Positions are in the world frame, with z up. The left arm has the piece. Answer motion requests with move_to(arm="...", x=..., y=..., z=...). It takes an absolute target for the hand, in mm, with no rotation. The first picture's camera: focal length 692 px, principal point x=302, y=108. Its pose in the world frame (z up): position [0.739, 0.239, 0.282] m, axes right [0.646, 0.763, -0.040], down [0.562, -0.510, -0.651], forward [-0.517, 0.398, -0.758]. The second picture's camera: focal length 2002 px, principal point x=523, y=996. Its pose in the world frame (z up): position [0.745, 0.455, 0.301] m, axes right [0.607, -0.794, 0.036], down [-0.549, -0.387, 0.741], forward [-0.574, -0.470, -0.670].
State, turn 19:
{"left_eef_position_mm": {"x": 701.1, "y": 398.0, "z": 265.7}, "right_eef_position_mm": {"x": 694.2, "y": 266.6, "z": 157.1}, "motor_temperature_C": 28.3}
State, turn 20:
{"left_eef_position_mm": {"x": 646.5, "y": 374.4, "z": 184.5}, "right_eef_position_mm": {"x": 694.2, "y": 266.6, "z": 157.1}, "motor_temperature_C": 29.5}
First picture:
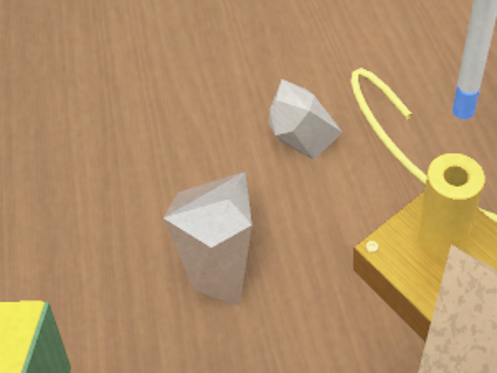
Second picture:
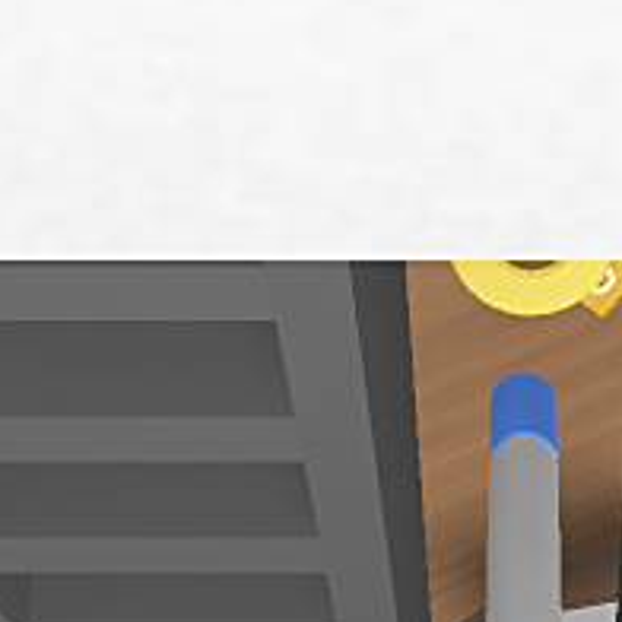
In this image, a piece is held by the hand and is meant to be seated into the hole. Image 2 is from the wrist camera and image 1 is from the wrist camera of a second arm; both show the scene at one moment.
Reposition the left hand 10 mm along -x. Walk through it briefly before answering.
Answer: Now at {"x": 646.5, "y": 374.4, "z": 184.5}
Move by {"x": -10.0, "y": 0.0, "z": 0.0}
x: 646.5 - 10.0 = 636.5
y: 374.4 + 0.0 = 374.4
z: 184.5 + 0.0 = 184.5
Final answer: move_to(arm="left", x=636.5, y=374.4, z=184.5)
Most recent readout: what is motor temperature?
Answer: 29.5 C
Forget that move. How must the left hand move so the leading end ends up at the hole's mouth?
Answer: move_to(arm="left", x=649.6, y=373.9, z=151.5)
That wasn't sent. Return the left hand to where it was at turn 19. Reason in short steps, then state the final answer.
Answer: Now at {"x": 646.5, "y": 374.4, "z": 184.5}
Move by {"x": 54.6, "y": 23.6, "z": 81.2}
x: 646.5 + 54.6 = 701.1
y: 374.4 + 23.6 = 398.0
z: 184.5 + 81.2 = 265.7
Final answer: move_to(arm="left", x=701.1, y=398.0, z=265.7)
